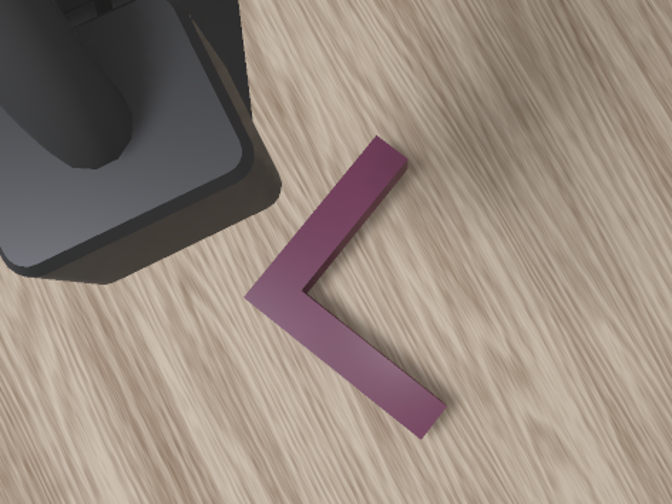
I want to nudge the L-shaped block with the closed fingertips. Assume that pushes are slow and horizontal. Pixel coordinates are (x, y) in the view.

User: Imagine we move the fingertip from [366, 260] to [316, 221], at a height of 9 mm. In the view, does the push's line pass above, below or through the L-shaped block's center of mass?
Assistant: Above it

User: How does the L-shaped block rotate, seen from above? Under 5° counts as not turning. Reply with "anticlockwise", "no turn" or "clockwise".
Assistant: anticlockwise
